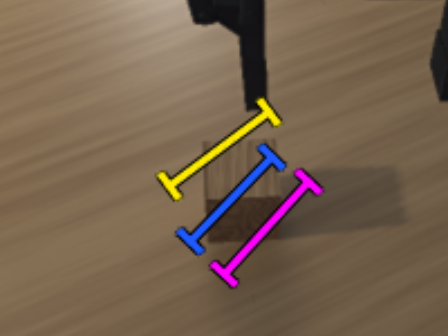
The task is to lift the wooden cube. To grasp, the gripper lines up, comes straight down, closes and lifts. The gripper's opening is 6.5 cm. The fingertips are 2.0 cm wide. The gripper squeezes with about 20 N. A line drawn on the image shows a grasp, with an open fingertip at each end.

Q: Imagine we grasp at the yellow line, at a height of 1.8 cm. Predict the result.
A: A finger catches its edge, and pushes it aside.
